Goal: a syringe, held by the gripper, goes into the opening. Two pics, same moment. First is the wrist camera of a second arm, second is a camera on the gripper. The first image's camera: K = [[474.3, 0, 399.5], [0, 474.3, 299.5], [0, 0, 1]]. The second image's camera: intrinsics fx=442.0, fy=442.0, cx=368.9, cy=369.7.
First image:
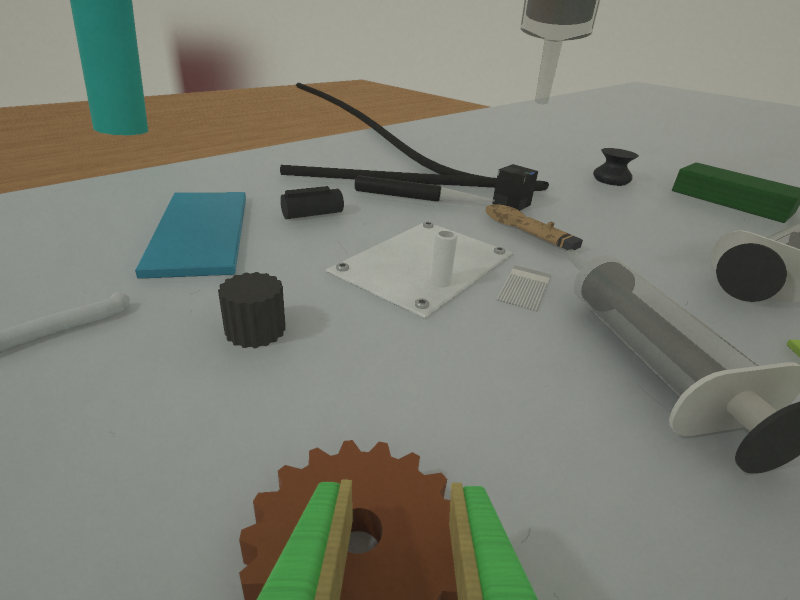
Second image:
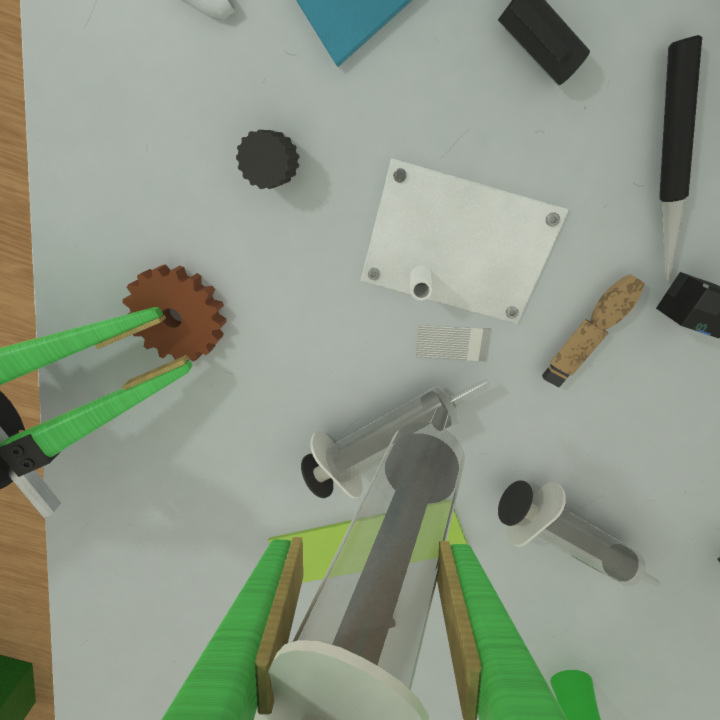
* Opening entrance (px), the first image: (446, 234)
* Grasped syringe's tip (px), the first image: (541, 101)
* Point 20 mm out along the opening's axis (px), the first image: (452, 188)
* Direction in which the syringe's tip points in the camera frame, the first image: [0.01, 0.70, 0.71]
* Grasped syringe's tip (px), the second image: (441, 412)
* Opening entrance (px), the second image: (421, 290)
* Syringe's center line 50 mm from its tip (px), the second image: (404, 517)
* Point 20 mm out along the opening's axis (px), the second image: (422, 305)
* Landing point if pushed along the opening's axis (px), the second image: (434, 346)
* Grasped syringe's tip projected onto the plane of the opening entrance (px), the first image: (511, 241)

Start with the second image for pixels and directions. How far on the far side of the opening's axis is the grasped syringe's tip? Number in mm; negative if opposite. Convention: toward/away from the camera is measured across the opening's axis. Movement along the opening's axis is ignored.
27

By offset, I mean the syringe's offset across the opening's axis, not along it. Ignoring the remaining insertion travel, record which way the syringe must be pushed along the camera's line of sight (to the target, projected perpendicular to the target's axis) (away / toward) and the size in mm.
Toward, 27 mm

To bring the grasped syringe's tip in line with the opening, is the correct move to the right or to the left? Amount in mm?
Left, 4 mm

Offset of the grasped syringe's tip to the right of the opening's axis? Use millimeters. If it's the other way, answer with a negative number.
4

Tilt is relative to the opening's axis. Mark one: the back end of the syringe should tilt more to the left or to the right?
right

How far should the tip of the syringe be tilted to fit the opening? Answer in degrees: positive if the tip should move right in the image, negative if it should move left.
-14°
